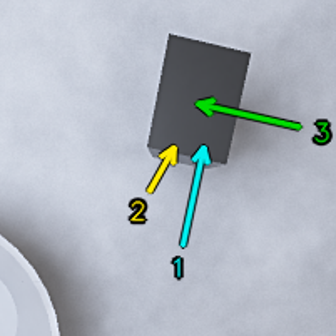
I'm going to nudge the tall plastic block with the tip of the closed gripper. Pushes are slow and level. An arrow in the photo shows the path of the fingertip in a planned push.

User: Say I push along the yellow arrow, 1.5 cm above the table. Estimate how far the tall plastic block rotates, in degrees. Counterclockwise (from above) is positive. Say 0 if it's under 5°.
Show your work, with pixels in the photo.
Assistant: The push goes from (149, 190) to (174, 147).
In the photo, it goes mostly up.
The center of mass is at (191, 115). Projected to the push's height, it's at (188, 123).
The push's line passes through the center of mass.
Pushing up, through the center of mass, slides it with almost no turn.
Answer: 0
